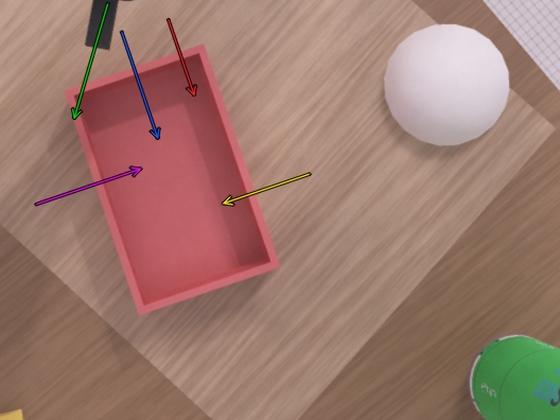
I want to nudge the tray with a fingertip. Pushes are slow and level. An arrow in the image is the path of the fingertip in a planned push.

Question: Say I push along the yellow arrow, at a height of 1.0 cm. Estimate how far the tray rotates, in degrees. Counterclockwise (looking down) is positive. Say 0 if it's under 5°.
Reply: -16
